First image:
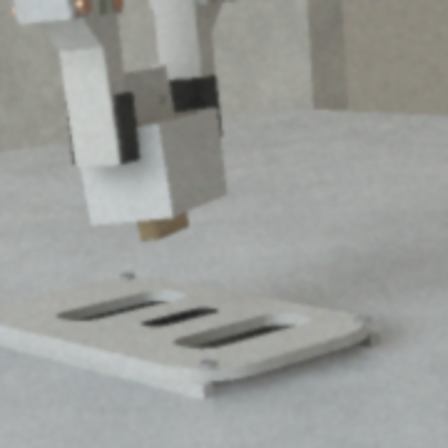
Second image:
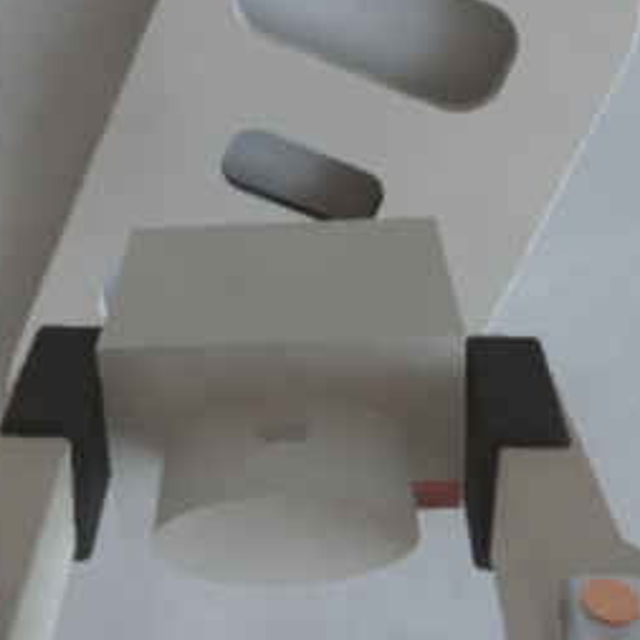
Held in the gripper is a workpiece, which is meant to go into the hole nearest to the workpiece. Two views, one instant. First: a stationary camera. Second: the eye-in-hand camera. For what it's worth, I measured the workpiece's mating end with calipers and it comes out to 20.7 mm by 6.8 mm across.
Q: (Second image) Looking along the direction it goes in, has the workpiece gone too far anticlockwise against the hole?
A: Yes

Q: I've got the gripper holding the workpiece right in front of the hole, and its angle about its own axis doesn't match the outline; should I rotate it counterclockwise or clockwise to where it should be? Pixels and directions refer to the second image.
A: Rotate it 26° clockwise.

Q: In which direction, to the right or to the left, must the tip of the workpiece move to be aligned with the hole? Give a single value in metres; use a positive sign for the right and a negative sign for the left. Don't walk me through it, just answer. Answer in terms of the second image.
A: 0.002

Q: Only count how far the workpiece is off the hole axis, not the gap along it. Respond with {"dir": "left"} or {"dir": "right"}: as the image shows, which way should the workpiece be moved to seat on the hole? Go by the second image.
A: {"dir": "right"}

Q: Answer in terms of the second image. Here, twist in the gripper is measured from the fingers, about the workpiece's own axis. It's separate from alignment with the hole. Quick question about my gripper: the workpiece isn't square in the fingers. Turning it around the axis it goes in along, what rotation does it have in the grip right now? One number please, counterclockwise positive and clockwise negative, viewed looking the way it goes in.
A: 4°

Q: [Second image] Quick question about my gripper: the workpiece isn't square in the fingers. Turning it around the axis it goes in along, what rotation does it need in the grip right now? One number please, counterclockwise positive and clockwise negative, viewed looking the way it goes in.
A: -4°

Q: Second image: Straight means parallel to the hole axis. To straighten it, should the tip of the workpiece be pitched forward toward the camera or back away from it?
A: The tip should be pitched back away from the camera.

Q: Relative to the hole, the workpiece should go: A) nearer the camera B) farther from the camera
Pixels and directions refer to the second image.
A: A

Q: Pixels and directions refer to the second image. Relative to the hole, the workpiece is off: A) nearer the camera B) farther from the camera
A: B
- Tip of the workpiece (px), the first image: x=165, y=233
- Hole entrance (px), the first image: x=180, y=317
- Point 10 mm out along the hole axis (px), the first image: x=177, y=280
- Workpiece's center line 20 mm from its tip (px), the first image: x=153, y=160
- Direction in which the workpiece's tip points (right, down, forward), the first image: [0.15, 0.98, 0.11]
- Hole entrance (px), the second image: x=303, y=180
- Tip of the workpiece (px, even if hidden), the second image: x=288, y=277
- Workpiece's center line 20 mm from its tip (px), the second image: x=287, y=376
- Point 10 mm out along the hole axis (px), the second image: x=303, y=210
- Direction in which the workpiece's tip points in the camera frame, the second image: [0.00, -0.37, 0.93]
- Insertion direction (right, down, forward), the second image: [-0.01, -0.28, 0.96]
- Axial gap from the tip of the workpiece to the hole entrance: 0.022 m
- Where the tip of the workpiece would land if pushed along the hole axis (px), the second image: x=289, y=204
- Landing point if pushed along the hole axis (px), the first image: x=171, y=314

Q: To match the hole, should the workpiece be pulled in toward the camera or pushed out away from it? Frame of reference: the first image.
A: Pulled in

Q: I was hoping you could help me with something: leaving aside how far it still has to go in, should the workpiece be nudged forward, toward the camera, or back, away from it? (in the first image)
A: forward
